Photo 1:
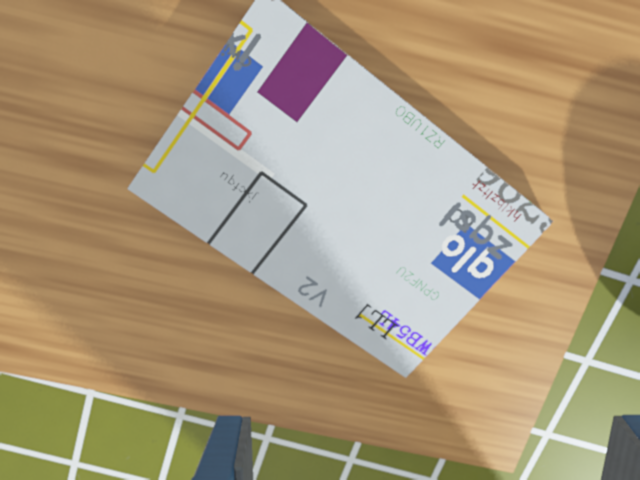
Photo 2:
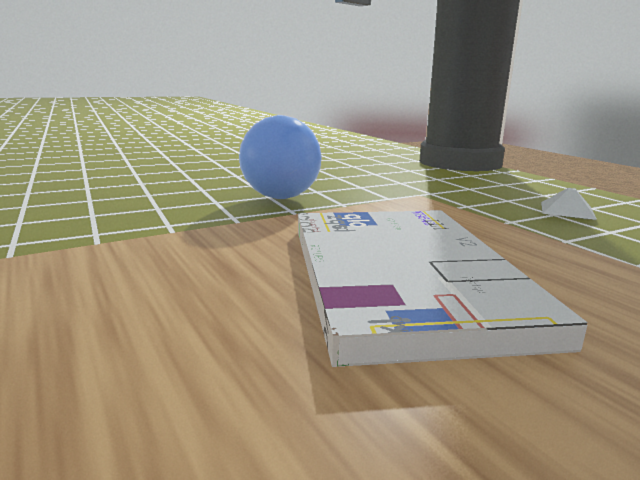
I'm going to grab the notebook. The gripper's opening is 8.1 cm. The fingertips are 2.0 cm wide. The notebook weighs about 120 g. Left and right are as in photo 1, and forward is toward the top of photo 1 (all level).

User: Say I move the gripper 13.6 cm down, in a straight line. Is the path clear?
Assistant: No.

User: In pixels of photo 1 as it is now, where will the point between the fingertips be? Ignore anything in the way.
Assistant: (375, 241)

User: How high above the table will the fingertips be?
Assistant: -1.1 cm

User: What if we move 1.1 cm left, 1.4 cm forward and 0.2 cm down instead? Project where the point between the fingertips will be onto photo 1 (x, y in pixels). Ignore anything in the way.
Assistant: (384, 393)

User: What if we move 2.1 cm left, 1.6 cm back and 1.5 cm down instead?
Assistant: (334, 462)

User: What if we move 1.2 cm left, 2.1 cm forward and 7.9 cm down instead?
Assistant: (357, 244)

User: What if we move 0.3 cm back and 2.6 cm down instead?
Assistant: (412, 393)
